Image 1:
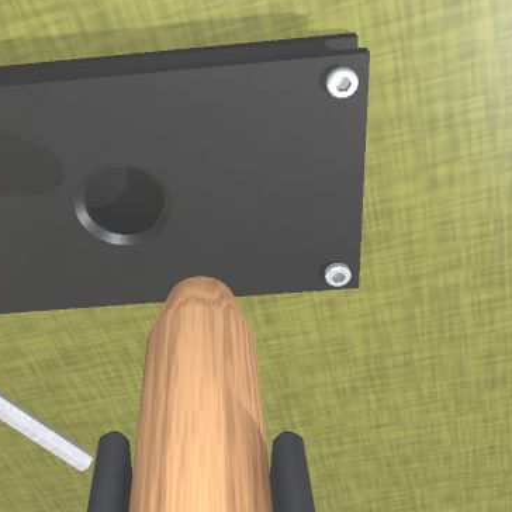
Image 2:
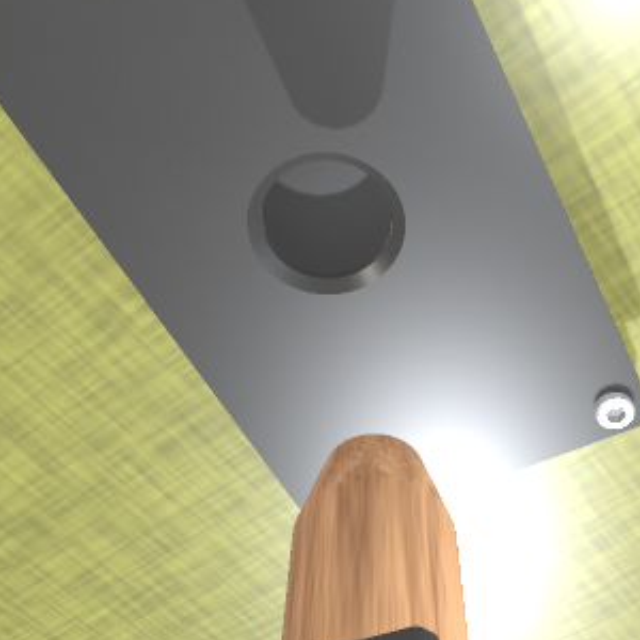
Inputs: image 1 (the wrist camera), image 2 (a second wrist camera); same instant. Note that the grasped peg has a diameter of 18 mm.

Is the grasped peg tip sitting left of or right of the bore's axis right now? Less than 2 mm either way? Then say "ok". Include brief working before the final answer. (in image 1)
Leading end at [201, 302], bore at [123, 205]
Gap along the axis ≈ 32.3 mm
Pushed straight in, it lands at [201, 204]
Its miss has a component of 77.9 px right
Scale that way ≈ 4.38 px/mm
Offset = 77.9 / 4.38 = 17.8 mm
So: Right
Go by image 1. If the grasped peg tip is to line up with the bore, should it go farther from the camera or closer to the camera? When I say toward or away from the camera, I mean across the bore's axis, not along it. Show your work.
Image 1: leading end at [201, 302], bore at [123, 205]
Image 2: leading end at [374, 472], bore at [326, 226]
Let g be the gap along the axis, d the offset away from image 1's camera, and s the offset to the right in image 1
s ≈ 17.8 mm
In image 1 it looks 14.2 mm out along the axis: 0.56 g + 0.82 d - 0.1 s = 14.2
In image 2 it looks 8.7 mm across the axis (right is positive): -0.93 d + 0.36 s = 8.7
Solving: g = 32.1 mm, d = -2.5 mm
So: Farther
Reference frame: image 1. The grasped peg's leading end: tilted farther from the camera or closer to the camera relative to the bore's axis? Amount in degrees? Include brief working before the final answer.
Leading end at [201, 302]
30 mm back along its center line: [201, 453]
If it were straight, that would be at [200, 453]
The difference has a component of 0.3 px closer to the camera
At about 4.63 px/mm, that's 0.3 / 4.63 = 0.1 mm
Its back end leans asin(0.1 / 30) = 0° that way
So: 0°
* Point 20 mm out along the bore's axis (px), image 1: [111, 260]
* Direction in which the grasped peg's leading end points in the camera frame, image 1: [0.00, -0.50, 0.87]
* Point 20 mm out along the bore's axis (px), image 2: [318, 300]
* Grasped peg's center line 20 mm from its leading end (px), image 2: [374, 610]
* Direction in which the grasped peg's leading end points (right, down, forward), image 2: [0.00, -0.50, 0.87]
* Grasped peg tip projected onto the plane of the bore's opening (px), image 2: [374, 325]
